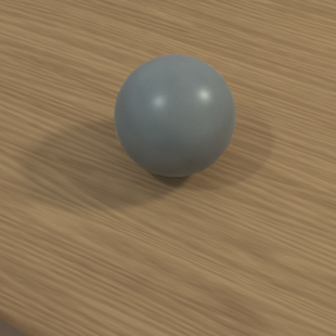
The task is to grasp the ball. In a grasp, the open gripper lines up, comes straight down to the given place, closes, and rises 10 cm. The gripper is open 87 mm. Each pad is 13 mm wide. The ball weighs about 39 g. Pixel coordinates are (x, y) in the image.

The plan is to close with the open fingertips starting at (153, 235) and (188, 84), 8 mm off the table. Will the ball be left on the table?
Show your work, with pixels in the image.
Way in: clear.
The fingers overlap it by 42 mm from their tips.
Width at the pads: 49 mm
Once gripped, the pads press on it head-on.
Weight: about 39 g
Center of mass: (174, 116), 1 mm horizontally from the middle of where it's gripped
The pads can hold that.
Answer: No.
